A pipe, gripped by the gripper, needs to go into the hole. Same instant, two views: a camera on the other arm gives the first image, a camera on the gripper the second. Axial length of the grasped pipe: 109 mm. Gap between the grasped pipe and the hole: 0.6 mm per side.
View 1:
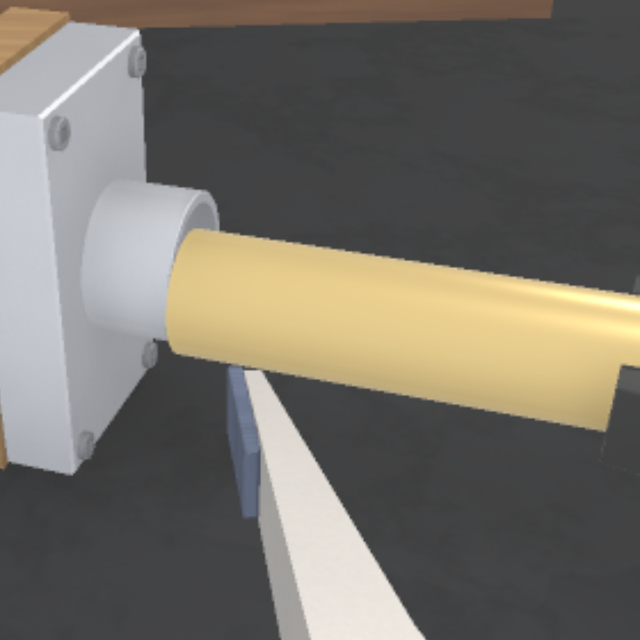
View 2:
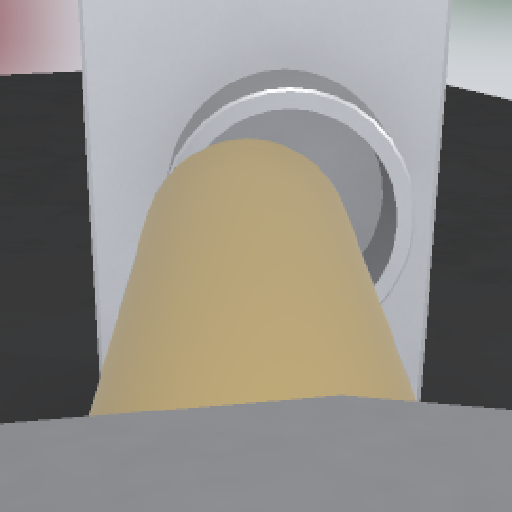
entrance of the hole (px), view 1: (195, 268)
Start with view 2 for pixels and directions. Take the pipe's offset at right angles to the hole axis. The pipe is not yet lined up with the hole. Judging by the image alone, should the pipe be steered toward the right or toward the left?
Toward the right
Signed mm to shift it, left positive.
-5.6 mm
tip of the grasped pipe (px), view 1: (188, 291)
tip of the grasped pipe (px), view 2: (246, 248)
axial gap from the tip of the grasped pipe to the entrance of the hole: 0.1 mm
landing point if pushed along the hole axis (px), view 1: (187, 291)
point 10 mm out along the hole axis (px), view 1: (236, 275)
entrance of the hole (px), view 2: (287, 225)
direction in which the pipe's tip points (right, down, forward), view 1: [-0.94, -0.20, 0.26]
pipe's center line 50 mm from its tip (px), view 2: (251, 368)
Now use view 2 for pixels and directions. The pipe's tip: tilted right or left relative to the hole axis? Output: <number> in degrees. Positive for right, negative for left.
0
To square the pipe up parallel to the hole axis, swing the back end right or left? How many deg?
0°
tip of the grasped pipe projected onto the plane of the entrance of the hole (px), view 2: (246, 248)
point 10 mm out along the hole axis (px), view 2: (290, 242)
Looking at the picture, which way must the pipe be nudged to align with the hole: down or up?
Up
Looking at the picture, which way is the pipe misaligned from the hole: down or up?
Down
